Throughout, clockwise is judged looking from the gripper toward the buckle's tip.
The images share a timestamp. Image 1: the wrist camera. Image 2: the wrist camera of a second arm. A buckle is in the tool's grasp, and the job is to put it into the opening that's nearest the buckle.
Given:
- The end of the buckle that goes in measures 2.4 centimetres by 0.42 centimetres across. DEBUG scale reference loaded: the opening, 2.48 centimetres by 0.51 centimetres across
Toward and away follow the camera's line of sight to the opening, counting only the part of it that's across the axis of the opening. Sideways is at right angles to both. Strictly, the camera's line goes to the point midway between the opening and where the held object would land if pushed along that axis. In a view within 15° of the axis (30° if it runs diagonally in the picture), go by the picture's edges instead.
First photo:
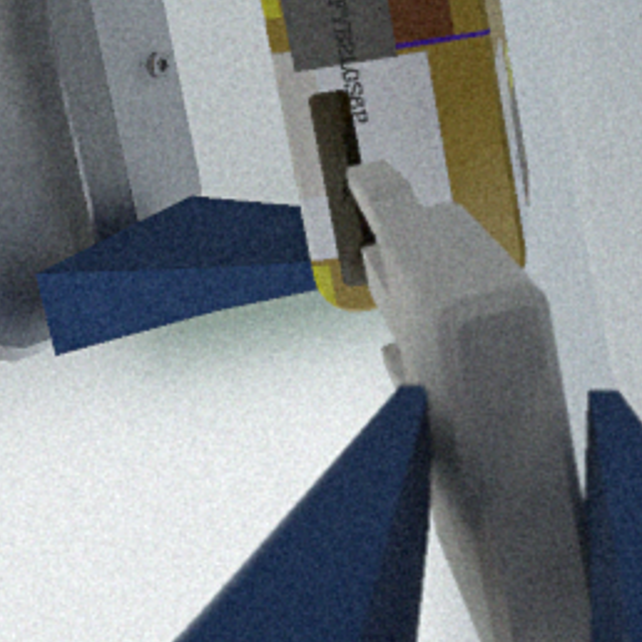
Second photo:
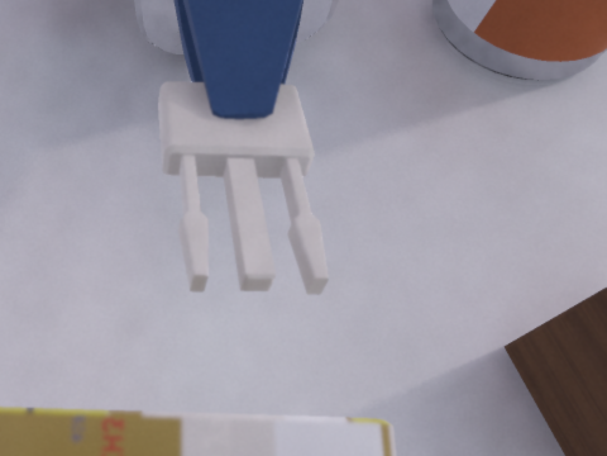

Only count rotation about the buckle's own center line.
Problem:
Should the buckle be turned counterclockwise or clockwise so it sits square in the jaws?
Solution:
clockwise
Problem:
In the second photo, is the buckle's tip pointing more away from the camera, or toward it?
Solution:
toward
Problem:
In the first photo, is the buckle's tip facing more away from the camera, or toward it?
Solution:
away
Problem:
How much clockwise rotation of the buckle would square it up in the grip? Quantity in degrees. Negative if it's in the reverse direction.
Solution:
11
